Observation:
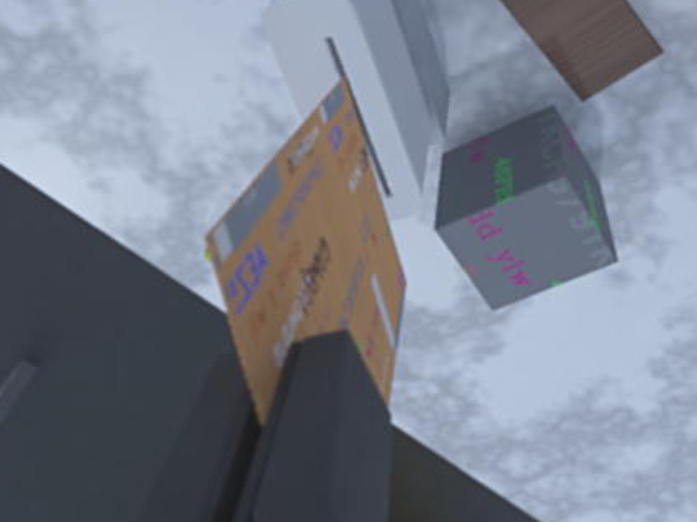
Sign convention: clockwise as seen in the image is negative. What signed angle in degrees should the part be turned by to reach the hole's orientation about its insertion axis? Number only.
-2.1
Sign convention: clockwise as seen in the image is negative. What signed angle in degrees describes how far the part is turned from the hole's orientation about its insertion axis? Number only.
2.1
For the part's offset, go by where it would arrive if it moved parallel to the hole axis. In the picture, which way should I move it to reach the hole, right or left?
left
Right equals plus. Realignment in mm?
-7.9 mm
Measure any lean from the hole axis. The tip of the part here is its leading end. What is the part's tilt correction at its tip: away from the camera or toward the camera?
The tip needs 20.3° toward the camera.
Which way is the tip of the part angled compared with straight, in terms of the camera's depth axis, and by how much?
Away from the camera, 20.3°
